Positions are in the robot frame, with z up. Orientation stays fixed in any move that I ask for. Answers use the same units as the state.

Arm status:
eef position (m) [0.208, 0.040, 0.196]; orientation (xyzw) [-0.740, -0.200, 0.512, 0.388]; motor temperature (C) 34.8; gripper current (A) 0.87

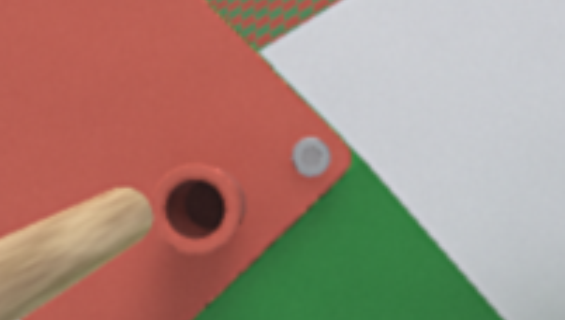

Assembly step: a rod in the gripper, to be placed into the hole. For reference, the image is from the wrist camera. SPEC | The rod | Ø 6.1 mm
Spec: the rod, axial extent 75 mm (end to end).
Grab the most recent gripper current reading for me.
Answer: 0.87 A
